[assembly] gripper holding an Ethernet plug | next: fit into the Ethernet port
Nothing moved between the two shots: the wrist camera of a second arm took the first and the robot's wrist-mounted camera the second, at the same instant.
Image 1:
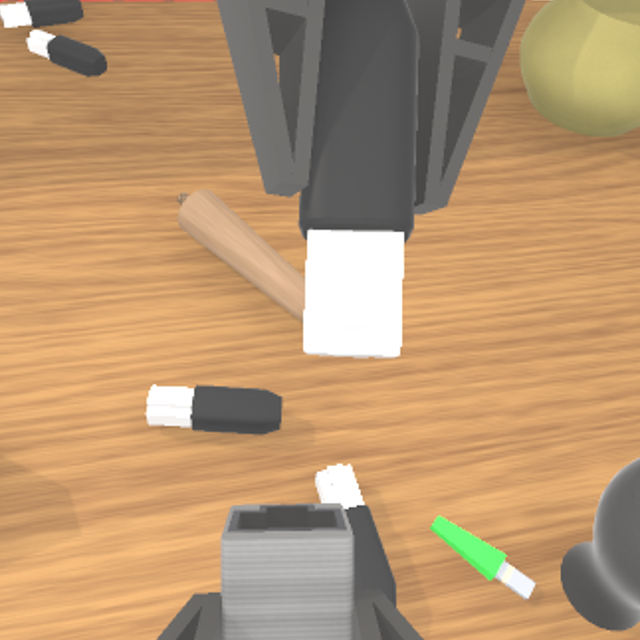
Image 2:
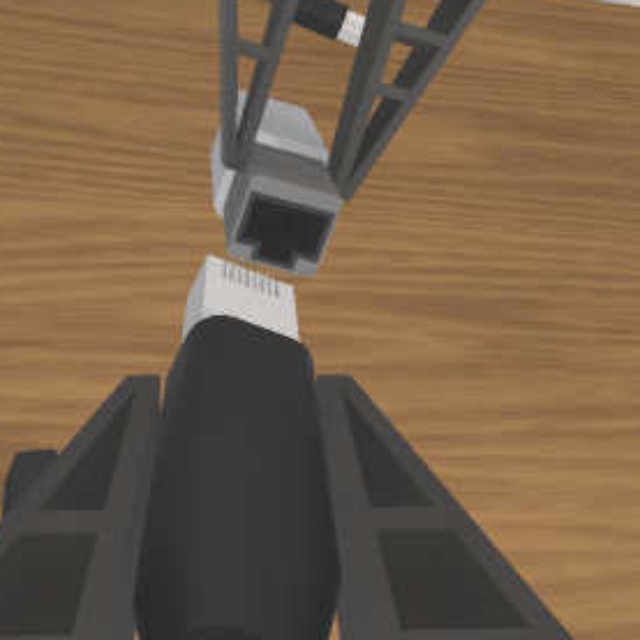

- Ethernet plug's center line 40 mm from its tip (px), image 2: [236, 606]
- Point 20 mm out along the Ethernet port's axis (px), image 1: [286, 355]
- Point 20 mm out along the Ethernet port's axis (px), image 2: [303, 296]
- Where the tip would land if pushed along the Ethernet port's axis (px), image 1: [352, 515]
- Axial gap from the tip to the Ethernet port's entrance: 20 mm
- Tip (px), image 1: [351, 355]
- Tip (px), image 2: [240, 290]
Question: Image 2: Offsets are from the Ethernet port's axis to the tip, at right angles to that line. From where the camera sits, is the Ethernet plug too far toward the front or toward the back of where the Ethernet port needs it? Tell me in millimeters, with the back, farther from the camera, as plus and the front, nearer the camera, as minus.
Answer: -3 mm
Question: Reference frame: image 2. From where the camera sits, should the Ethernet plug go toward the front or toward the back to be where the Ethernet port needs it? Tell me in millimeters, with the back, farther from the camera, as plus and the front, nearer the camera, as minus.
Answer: +3 mm
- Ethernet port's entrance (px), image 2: [284, 227]
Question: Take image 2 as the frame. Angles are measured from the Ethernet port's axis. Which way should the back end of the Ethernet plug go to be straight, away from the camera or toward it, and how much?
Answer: Toward the camera, 2 degrees.
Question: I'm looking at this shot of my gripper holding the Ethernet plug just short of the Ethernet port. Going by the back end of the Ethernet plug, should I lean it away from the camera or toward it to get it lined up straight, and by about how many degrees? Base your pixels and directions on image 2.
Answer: Toward the camera, 2°
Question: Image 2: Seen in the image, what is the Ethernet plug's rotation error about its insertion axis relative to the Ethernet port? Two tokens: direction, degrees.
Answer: clockwise 6
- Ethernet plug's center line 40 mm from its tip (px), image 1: [362, 45]
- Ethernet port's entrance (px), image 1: [287, 519]
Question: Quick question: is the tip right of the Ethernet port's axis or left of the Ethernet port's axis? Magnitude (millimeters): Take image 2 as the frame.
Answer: Left, 8 mm
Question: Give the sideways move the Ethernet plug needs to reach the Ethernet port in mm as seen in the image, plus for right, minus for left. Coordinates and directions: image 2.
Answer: +8 mm
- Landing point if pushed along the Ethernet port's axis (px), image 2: [232, 221]
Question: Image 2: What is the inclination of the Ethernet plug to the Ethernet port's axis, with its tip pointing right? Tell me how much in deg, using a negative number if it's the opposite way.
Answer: 4
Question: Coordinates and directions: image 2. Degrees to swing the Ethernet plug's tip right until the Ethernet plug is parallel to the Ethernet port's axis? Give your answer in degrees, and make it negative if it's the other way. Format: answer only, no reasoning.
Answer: -4
